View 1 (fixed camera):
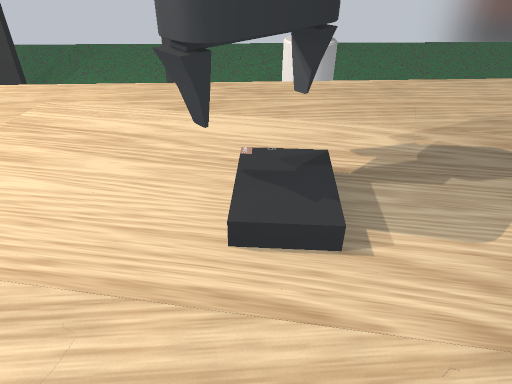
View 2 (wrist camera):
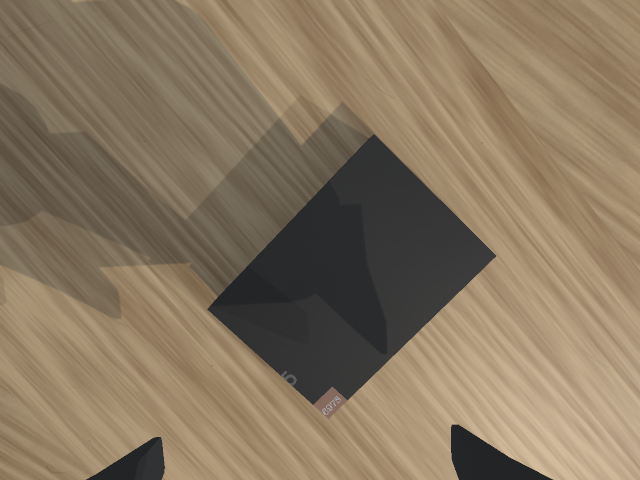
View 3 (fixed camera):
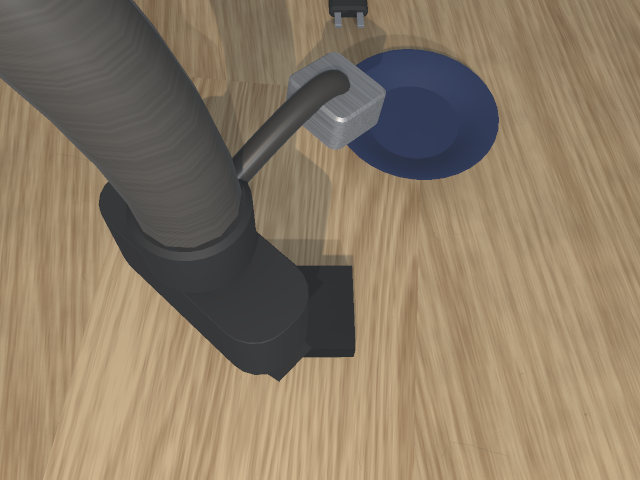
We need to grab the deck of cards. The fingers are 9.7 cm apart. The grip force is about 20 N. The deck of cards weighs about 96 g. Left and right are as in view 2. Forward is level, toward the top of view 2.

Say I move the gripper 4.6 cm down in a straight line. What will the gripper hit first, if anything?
Nothing
